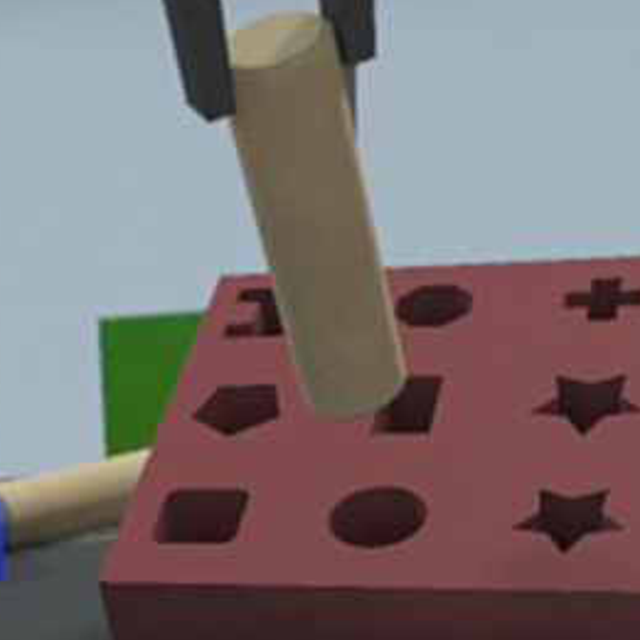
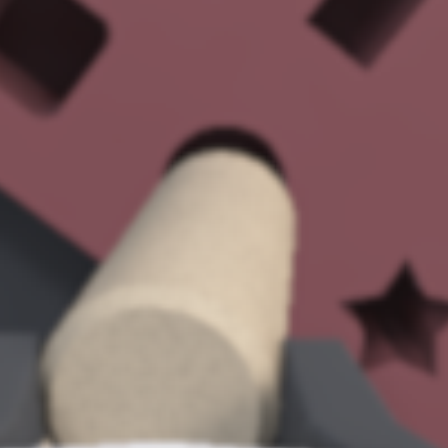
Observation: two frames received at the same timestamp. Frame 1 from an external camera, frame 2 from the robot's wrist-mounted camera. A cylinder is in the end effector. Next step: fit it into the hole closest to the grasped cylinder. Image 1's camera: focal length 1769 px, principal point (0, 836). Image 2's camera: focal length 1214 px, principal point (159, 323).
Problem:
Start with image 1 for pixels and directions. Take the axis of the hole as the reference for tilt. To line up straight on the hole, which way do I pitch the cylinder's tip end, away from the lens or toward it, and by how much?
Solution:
Toward the lens, 3°
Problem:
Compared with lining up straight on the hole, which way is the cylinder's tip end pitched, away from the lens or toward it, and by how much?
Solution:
Away from the lens, 3°
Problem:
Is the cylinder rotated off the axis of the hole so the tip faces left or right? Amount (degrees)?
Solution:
Right, 6 degrees
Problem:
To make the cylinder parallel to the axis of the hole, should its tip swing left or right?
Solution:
Left
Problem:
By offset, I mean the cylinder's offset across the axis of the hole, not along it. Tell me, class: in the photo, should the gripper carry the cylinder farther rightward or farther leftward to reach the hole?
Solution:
It should carry it farther rightward.
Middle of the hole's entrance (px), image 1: (377, 516)
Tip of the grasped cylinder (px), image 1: (355, 390)
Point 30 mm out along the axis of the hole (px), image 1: (369, 428)
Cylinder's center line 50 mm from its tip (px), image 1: (315, 227)
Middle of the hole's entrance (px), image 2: (224, 187)
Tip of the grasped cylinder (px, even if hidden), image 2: (221, 223)
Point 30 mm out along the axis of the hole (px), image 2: (231, 215)
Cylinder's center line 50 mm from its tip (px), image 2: (196, 292)
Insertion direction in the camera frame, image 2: [0.00, -0.29, 0.96]
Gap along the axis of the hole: 42.5 mm
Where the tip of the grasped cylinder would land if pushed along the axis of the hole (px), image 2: (212, 183)
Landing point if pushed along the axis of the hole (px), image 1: (368, 518)
